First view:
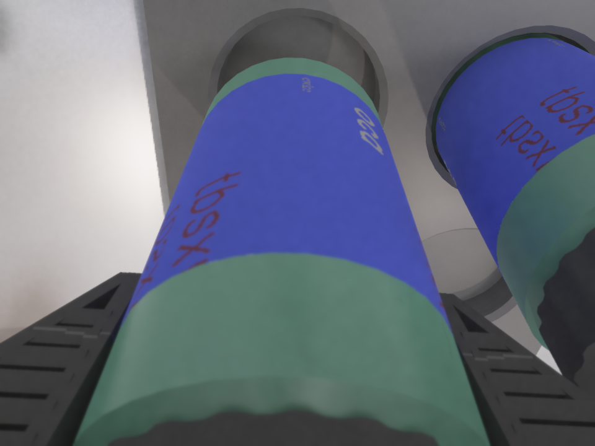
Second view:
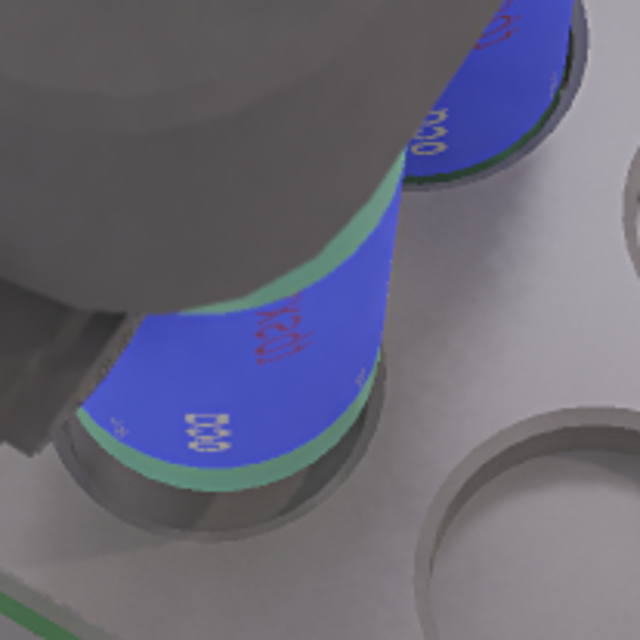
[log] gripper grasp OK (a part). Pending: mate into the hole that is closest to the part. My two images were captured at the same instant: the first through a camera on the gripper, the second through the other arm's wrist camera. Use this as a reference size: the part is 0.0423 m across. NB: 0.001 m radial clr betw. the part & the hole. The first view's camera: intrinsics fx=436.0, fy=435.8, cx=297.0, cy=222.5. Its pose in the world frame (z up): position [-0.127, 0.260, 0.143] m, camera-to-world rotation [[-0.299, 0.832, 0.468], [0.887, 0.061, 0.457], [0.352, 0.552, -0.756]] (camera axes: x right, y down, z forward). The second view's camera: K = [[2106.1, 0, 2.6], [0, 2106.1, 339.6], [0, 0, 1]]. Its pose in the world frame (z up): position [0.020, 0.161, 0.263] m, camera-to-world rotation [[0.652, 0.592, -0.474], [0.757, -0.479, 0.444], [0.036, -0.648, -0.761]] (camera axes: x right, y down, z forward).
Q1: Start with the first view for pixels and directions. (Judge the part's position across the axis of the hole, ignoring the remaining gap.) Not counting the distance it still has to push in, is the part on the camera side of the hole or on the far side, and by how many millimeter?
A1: On the far side, 3.1 mm.
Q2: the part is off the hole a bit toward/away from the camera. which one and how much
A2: away, 3.1 mm
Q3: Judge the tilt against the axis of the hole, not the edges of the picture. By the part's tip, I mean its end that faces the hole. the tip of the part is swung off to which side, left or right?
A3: left
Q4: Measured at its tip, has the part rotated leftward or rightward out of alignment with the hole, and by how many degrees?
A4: Leftward, 2.5°
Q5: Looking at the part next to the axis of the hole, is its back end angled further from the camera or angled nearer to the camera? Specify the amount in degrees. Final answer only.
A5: 3.0° further
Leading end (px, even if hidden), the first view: [292, 144]
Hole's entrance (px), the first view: [297, 106]
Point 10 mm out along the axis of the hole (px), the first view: [295, 120]
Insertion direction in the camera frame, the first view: [0.04, -0.57, 0.82]
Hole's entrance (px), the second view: [210, 375]
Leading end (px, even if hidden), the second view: [217, 342]
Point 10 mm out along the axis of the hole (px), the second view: [203, 350]
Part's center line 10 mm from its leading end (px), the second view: [215, 314]
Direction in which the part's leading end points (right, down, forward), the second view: [0.12, 0.36, 0.92]
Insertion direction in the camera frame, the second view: [0.19, 0.36, 0.92]
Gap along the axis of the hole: 17.5 mm
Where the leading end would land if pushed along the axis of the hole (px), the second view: [228, 387]
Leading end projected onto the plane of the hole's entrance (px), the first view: [295, 117]
